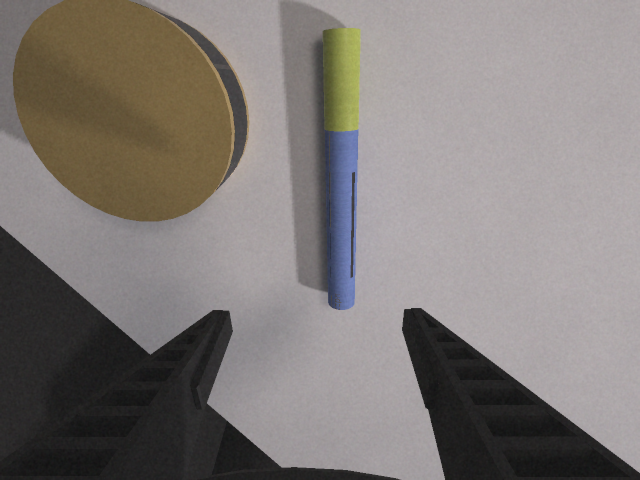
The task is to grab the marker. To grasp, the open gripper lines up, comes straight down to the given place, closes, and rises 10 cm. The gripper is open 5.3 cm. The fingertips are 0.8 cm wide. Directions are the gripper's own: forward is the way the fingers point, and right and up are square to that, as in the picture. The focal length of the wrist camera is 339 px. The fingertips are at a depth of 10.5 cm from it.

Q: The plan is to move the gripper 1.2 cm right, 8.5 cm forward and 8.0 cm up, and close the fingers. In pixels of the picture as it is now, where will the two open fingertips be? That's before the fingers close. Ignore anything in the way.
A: (282, 46) and (405, 43)

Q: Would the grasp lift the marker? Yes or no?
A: Yes

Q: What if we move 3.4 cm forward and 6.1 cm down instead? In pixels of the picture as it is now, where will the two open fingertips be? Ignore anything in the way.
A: (266, 376) and (377, 376)

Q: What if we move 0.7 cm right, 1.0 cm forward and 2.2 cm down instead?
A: (265, 350) and (411, 349)

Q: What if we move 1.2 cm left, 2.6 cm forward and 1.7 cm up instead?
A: (209, 237) and (356, 234)

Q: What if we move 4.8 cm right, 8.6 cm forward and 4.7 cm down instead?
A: (358, 288) and (447, 287)

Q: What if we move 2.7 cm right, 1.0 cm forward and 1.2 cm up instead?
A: (318, 269) and (486, 267)

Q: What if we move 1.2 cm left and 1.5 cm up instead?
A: (182, 280) and (363, 278)

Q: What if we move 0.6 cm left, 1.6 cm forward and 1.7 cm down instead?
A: (232, 329) and (374, 328)

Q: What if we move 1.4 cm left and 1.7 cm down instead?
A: (197, 362) and (356, 361)
